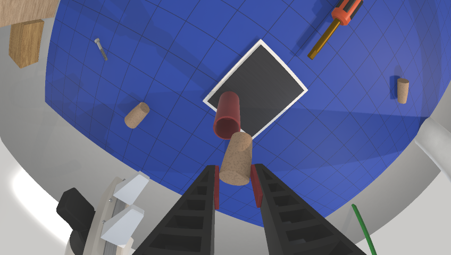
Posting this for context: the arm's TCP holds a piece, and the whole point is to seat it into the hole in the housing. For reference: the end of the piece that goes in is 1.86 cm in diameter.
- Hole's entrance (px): (226, 128)
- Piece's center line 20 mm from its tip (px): (237, 161)
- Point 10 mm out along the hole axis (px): (226, 135)
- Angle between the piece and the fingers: 28 deg
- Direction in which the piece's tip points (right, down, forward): [0.21, -0.71, 0.67]
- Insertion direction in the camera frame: [0.05, -0.50, 0.86]
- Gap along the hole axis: 9.4 mm
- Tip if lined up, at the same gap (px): (226, 135)
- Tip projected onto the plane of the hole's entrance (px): (241, 132)
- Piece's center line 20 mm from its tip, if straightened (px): (242, 156)

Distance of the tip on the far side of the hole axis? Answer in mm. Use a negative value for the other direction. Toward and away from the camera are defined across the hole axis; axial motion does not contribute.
3.1

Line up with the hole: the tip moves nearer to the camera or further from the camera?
Nearer

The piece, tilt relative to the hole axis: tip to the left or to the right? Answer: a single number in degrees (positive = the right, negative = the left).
9

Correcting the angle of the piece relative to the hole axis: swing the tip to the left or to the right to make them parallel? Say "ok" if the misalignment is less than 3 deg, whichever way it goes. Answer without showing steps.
Left

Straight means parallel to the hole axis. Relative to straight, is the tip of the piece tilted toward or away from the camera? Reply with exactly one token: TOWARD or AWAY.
TOWARD
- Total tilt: 19 deg
